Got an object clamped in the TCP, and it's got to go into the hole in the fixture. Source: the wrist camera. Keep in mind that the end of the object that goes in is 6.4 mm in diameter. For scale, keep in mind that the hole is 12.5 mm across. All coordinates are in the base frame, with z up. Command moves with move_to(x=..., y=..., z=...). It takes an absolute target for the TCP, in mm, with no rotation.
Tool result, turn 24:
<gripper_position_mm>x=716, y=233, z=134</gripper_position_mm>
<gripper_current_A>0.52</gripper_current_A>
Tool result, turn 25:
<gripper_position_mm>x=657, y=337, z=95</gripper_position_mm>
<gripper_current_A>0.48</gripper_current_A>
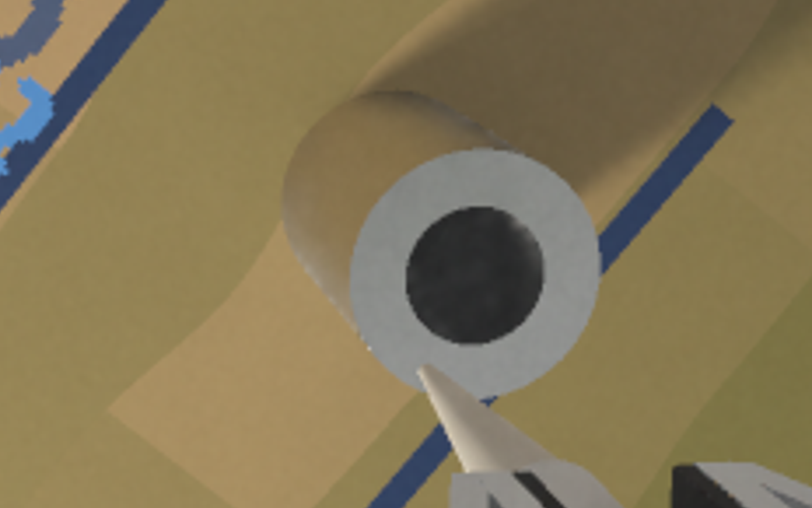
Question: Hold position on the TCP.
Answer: move_to(x=657, y=337, z=95)
